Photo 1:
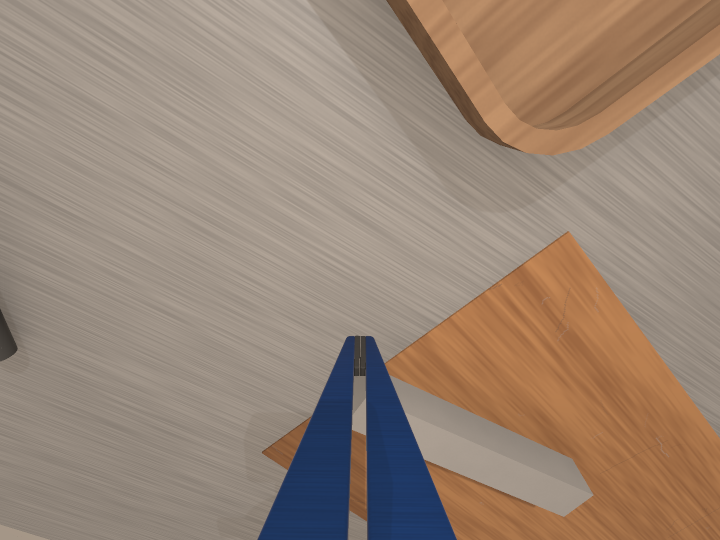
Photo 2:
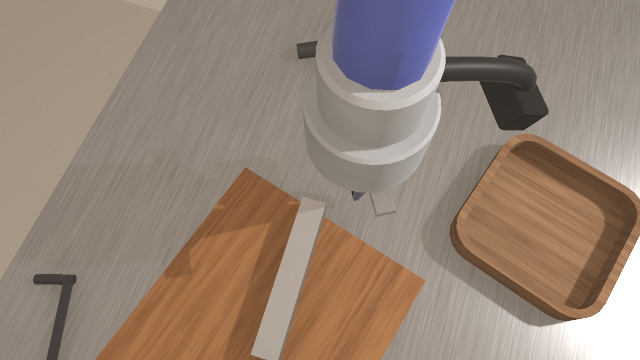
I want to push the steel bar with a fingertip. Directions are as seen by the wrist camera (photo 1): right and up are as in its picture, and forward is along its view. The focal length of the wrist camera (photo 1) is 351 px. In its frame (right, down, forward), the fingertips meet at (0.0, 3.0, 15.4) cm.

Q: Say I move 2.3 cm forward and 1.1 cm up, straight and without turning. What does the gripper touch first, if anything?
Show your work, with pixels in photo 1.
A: Path of the gripper's tip: (360, 339) to (360, 308)
Height above the table: 1.6 cm to -0.9 cm
After 1.6 cm, a finger hits the table at (364, 322).
Answer: The table

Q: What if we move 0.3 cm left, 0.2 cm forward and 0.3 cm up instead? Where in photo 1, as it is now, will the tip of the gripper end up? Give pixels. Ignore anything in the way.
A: (353, 331)

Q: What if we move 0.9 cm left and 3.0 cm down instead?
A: (338, 408)

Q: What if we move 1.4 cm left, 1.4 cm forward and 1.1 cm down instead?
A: (331, 356)
